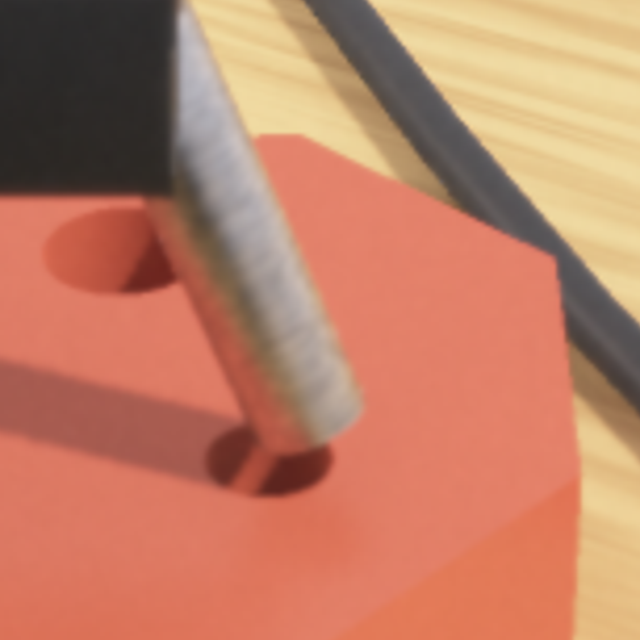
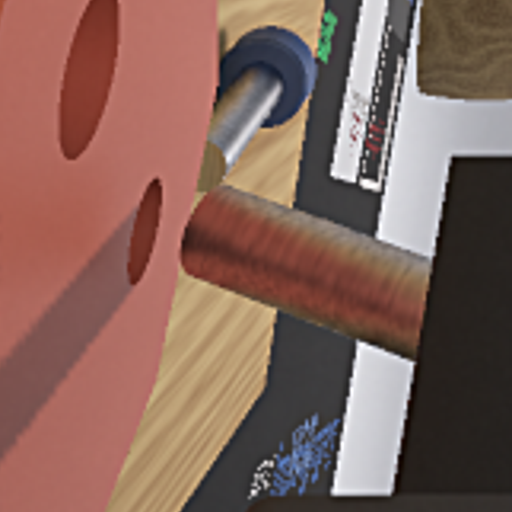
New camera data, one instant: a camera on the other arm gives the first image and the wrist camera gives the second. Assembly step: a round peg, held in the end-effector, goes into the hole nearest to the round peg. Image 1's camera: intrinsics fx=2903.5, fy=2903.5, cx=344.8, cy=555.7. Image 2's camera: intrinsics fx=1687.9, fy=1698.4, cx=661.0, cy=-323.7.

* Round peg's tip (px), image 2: (209, 230)
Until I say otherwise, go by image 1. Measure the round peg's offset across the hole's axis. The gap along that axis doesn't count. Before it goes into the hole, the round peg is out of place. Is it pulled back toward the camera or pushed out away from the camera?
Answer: Pulled back
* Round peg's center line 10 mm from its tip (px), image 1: (232, 248)
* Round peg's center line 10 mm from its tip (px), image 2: (339, 278)
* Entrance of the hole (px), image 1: (269, 459)
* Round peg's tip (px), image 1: (310, 419)
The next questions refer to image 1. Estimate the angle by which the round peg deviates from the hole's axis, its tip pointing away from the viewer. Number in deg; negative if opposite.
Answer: -8
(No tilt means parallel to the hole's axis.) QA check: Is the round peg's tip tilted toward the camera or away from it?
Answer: The tip is tilted 8° toward the camera.
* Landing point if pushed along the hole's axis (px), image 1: (311, 475)
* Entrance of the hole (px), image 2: (145, 230)
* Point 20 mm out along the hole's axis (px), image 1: (257, 112)
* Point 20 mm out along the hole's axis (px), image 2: (457, 273)
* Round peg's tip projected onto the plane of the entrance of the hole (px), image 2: (156, 223)
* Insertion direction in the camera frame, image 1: [0.01, 0.78, 0.62]
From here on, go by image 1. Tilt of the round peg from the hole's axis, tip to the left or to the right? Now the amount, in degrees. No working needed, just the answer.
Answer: 21° right
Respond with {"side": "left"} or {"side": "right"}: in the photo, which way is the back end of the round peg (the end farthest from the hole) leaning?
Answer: {"side": "left"}
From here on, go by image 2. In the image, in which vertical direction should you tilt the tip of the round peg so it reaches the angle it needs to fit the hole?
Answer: Down
